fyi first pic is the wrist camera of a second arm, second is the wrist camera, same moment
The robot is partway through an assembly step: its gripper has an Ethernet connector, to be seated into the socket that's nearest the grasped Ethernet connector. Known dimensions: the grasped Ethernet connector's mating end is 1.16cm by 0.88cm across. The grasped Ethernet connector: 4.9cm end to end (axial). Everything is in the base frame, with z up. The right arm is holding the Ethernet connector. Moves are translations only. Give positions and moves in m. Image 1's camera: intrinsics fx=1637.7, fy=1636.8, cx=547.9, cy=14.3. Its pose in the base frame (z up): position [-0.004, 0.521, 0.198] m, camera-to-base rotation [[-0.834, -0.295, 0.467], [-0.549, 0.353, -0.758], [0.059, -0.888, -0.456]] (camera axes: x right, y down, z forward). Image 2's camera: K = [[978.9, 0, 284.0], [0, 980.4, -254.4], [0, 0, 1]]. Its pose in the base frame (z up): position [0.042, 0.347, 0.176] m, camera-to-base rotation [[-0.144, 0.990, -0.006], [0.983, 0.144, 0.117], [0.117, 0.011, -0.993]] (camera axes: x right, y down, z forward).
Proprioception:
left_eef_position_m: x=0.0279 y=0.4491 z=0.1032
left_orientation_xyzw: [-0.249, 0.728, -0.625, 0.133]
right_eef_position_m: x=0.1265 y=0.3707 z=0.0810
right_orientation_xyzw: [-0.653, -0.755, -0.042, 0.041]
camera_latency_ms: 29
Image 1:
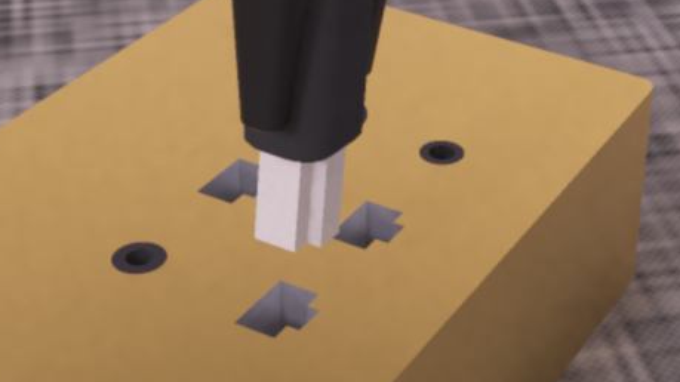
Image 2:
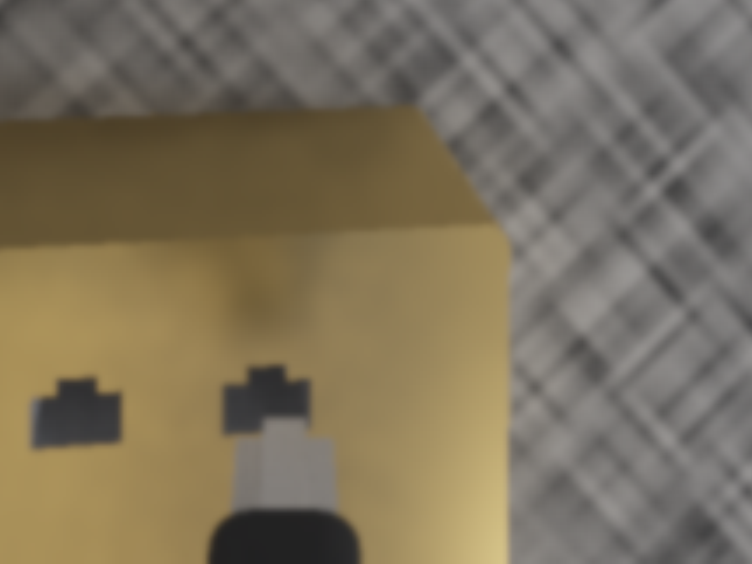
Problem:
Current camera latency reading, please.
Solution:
29 ms
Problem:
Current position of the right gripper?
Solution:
x=0.1265 y=0.3707 z=0.0810
